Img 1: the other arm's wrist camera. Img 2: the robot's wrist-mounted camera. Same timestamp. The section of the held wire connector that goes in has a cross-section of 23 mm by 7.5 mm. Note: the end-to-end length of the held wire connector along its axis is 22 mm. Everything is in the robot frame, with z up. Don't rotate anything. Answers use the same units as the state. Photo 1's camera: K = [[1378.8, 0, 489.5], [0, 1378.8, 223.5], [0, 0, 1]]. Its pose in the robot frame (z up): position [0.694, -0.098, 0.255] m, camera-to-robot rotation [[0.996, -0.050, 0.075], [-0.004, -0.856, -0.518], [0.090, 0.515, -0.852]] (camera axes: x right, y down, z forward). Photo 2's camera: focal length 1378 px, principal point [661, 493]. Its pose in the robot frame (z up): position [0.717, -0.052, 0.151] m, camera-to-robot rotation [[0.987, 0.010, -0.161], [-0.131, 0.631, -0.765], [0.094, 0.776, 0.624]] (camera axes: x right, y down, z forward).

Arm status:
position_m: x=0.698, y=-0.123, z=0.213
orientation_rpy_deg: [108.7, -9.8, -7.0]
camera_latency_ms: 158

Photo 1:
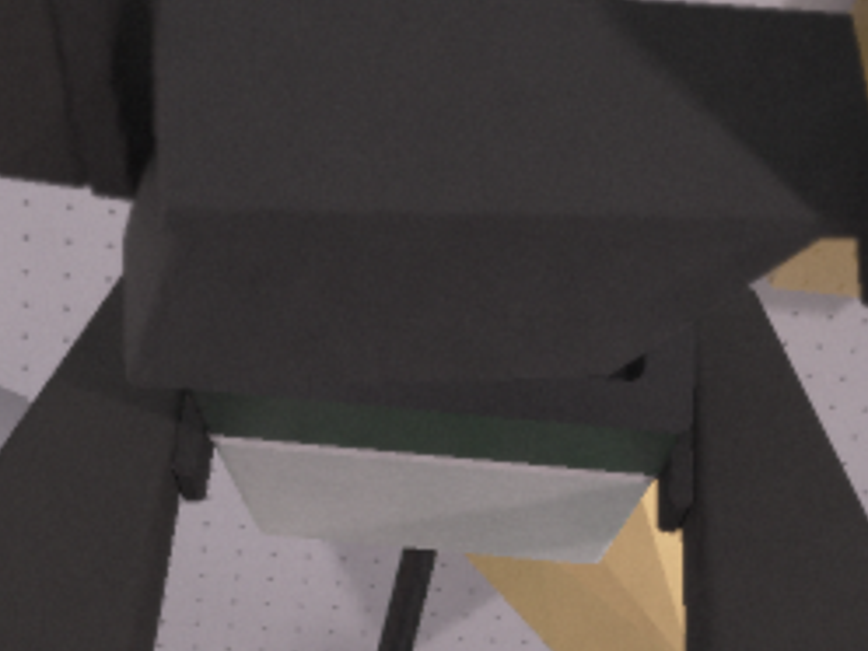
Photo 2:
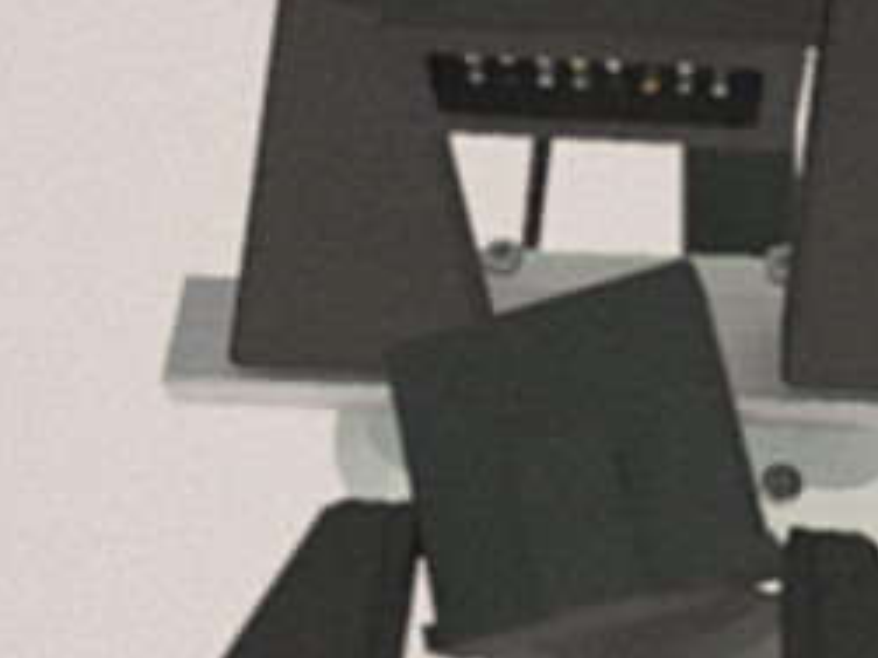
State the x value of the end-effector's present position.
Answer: 0.698 m
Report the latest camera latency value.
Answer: 158 ms
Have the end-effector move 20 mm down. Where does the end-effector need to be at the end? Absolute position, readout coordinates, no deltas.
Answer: x=0.698, y=-0.123, z=0.193
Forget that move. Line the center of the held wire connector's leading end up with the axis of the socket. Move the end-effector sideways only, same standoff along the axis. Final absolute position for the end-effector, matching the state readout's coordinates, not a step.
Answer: x=0.702, y=-0.120, z=0.208
